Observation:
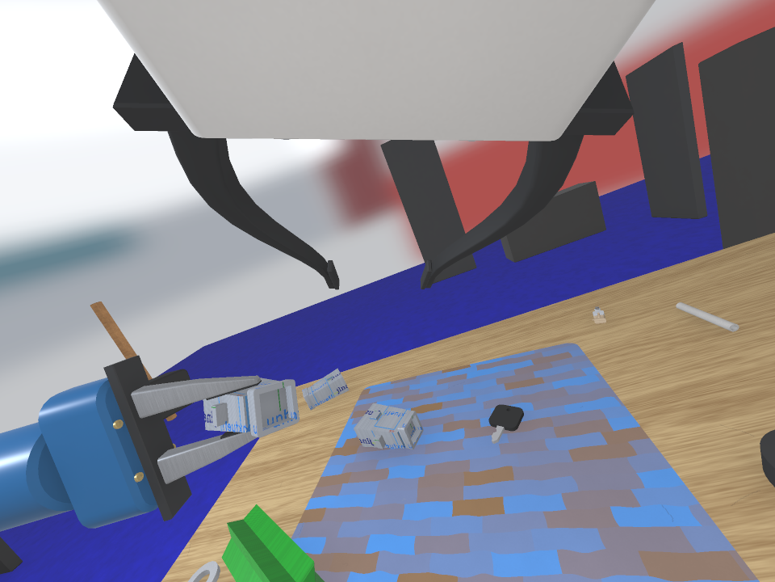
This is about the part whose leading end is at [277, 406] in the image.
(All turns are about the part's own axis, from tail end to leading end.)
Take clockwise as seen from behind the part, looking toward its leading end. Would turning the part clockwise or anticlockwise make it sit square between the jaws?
clockwise
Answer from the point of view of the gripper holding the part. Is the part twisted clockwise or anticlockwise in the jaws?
anticlockwise
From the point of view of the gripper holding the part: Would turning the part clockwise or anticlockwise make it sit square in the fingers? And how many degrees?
14° clockwise
